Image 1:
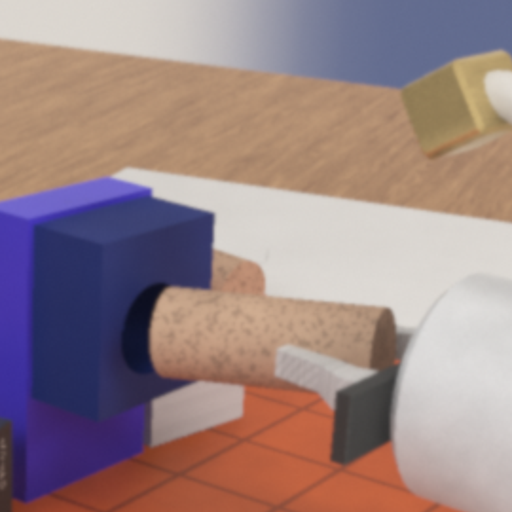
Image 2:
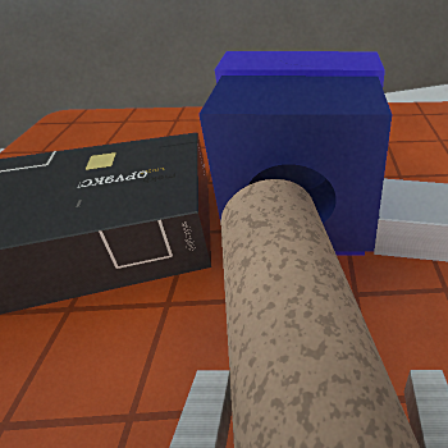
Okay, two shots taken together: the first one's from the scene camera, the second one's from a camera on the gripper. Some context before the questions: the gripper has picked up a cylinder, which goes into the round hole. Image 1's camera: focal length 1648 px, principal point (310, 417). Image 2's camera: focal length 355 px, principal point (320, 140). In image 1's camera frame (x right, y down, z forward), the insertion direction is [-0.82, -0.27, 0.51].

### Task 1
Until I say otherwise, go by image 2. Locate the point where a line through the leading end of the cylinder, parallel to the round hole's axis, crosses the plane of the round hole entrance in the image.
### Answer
(273, 193)
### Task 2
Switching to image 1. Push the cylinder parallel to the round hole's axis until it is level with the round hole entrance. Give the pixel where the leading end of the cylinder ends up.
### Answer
(141, 323)
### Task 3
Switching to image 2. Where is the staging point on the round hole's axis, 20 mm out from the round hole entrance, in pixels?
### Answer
(286, 243)
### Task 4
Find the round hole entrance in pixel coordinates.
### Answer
(290, 200)
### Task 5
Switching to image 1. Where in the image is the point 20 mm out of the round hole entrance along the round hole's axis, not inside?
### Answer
(196, 342)
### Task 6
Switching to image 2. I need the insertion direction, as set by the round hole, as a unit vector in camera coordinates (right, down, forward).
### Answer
[0.00, -0.54, 0.84]
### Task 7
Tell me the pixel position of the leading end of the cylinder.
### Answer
(269, 218)
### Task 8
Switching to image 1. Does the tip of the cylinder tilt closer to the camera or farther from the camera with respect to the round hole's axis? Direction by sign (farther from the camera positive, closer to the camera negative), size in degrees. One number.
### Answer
-13
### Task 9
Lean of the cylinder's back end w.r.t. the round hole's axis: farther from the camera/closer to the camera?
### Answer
farther
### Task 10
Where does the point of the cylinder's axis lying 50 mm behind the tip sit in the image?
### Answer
(305, 346)
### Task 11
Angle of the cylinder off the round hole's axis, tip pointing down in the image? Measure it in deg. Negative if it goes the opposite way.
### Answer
11
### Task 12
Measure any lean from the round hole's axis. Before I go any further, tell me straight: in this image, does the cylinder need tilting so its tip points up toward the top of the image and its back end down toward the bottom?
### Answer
Yes
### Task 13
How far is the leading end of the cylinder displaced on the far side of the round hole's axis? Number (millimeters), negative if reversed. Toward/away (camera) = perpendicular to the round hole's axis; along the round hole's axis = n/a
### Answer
-7.1
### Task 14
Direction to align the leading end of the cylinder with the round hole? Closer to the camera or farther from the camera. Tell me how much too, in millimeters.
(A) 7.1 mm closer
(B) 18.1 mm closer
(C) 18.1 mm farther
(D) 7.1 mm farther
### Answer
D
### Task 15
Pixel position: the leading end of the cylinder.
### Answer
(169, 332)
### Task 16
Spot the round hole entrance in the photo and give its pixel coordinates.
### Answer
(152, 328)
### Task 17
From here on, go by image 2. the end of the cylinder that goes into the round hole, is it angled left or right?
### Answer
left
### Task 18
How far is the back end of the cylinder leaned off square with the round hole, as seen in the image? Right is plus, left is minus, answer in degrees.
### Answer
15°
